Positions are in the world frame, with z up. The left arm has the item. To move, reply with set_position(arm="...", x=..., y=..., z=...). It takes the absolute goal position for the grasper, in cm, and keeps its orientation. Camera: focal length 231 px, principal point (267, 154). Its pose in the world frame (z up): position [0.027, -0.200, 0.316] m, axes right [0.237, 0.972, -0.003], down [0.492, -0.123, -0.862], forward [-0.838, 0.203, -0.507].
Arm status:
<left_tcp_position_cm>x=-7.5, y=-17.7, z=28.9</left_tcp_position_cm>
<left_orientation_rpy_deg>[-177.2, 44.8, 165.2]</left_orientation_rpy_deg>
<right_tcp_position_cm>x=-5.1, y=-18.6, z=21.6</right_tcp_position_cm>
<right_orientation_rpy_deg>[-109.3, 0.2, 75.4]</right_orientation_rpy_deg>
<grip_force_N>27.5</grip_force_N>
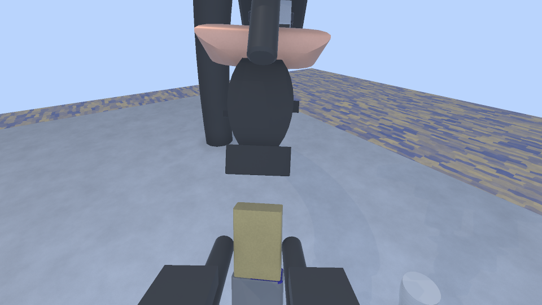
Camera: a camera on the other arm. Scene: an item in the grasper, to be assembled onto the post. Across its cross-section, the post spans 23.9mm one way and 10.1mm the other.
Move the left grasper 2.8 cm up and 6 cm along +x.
set_position(arm="left", x=-1.5, y=-17.7, z=31.7)
